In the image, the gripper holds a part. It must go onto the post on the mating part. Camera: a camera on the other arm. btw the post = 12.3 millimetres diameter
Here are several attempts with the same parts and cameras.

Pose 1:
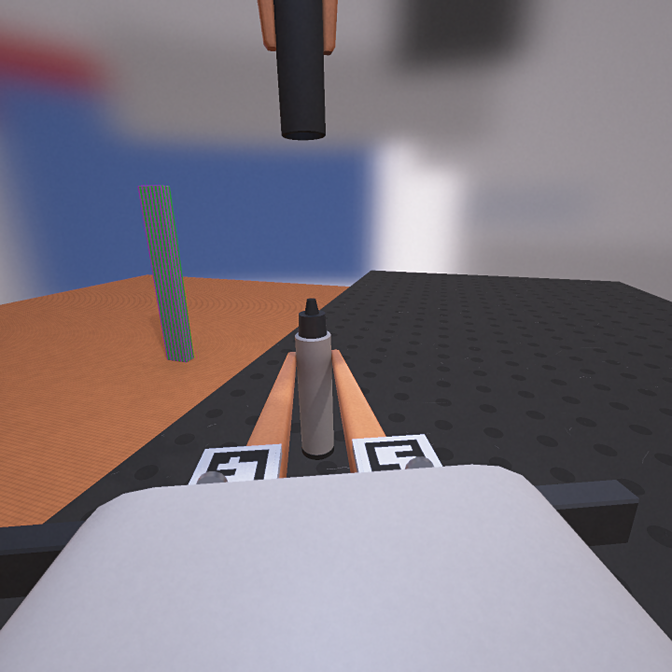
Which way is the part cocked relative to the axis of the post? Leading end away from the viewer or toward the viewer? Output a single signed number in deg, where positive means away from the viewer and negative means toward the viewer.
0
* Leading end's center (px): (303, 136)
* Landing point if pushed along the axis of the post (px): (311, 299)

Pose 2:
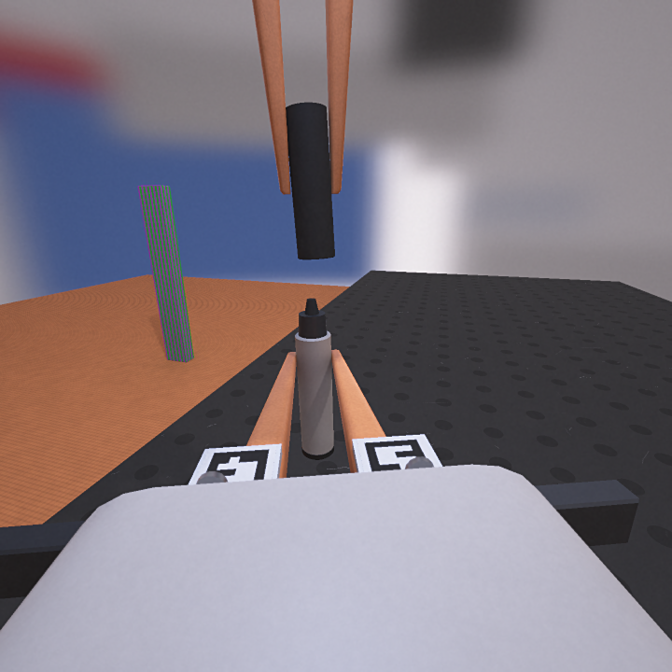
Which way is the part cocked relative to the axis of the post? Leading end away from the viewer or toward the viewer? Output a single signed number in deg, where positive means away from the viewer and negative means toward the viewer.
-2
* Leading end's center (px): (316, 257)
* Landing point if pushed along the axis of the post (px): (318, 294)

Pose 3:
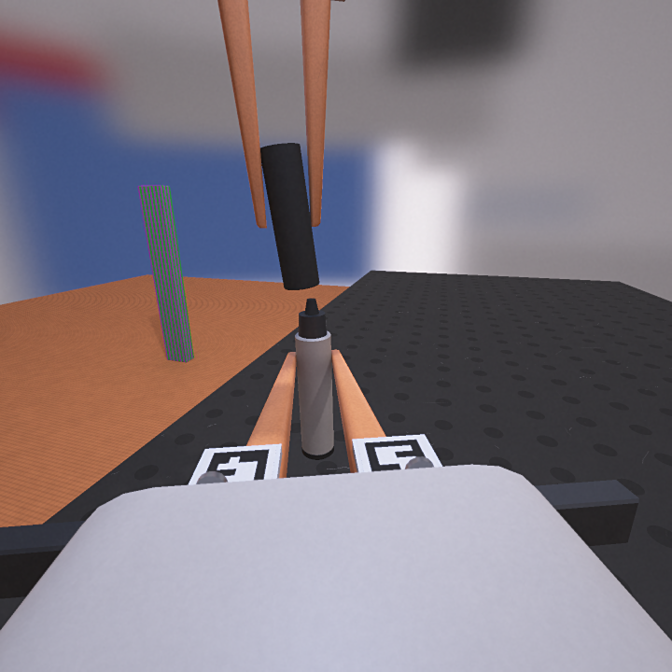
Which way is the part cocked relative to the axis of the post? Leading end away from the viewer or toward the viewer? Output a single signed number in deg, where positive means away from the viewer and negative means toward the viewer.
1
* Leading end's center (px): (301, 285)
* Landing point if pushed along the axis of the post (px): (302, 293)
